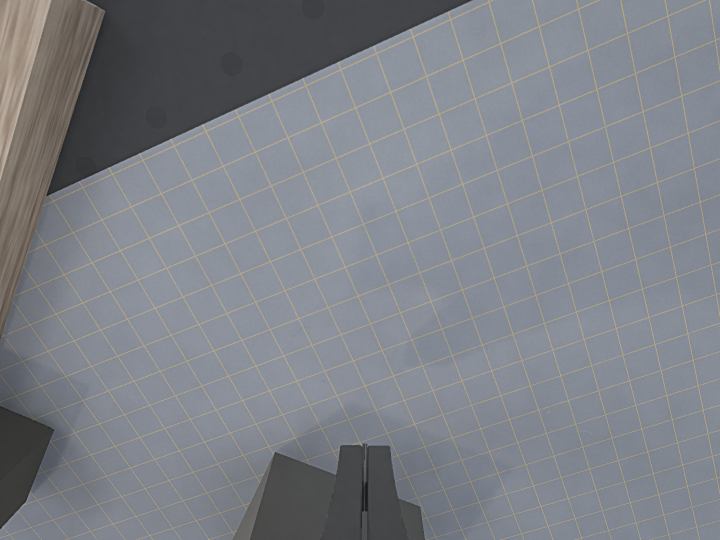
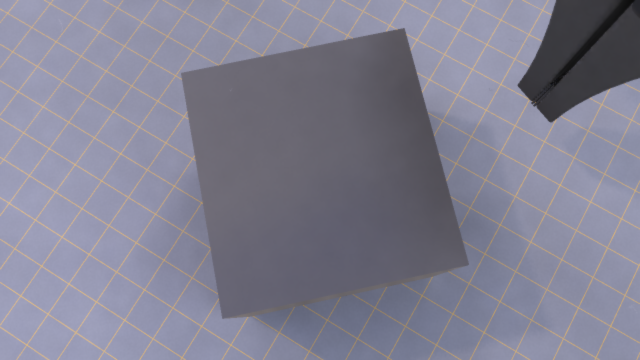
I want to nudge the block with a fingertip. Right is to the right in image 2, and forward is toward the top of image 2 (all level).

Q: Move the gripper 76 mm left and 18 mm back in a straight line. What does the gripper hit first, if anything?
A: The block
